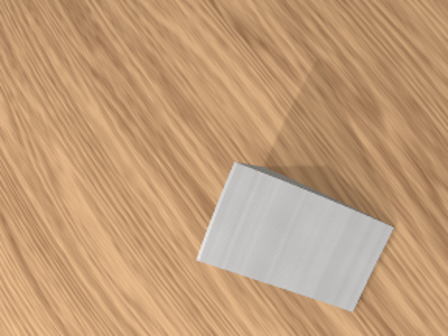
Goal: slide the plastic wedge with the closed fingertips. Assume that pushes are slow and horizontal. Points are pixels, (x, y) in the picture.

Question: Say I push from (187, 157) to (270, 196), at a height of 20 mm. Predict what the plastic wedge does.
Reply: It slides, and turns clockwise by about 20° (seen from above).
